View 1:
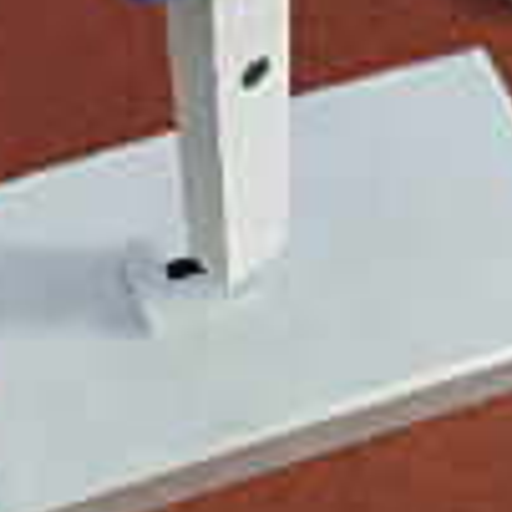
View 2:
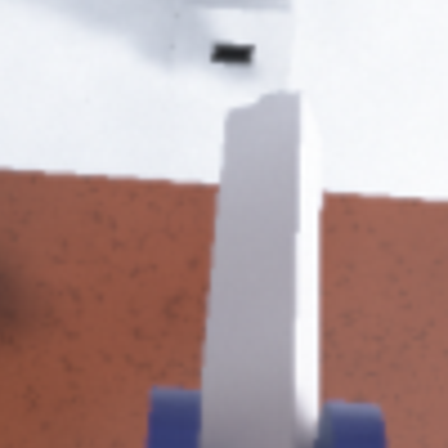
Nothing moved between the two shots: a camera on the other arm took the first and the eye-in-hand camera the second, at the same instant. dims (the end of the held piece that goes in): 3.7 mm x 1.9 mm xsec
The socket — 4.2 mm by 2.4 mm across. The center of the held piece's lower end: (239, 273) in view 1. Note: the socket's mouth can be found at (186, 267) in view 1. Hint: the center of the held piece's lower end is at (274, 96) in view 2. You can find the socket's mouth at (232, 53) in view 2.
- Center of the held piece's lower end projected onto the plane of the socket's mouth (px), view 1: (239, 282)
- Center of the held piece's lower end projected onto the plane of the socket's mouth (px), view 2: (274, 86)
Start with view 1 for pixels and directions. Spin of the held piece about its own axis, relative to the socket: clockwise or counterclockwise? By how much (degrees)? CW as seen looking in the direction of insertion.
Hard to tell from this view: probably between 19 degrees counterclockwise and 53 degrees counterclockwise. A closer look or another angle would help.
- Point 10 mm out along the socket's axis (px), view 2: (230, 107)
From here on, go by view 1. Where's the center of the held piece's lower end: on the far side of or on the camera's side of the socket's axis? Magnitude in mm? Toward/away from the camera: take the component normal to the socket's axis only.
2.1 mm to the camera's side
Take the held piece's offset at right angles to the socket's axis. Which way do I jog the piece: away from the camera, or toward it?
away
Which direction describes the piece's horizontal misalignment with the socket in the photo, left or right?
Right
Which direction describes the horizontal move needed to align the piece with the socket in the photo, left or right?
Left
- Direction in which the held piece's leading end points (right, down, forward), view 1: [-0.01, 0.35, 0.94]
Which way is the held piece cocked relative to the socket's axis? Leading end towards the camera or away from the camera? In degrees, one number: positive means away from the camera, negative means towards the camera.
0
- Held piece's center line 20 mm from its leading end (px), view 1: (234, 163)
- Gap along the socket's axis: 1.8 mm
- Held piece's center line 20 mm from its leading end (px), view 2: (268, 212)
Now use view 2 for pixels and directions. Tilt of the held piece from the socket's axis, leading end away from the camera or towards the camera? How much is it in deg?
0 degrees
